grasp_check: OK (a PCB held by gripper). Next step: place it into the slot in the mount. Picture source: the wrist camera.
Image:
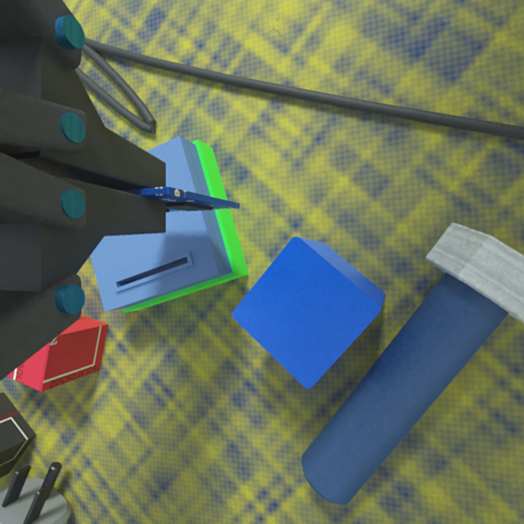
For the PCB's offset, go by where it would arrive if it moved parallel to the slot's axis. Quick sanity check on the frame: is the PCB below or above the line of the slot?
Above
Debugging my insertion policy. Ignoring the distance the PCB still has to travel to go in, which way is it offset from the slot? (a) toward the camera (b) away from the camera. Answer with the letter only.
a
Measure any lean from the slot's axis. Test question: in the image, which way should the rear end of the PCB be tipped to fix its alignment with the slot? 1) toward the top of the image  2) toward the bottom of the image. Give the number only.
1
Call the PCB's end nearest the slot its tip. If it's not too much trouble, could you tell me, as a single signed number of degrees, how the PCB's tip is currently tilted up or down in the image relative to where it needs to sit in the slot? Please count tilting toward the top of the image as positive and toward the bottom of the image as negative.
+3°
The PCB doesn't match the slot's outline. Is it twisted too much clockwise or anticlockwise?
clockwise
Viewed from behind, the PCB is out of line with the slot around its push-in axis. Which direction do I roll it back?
Counterclockwise
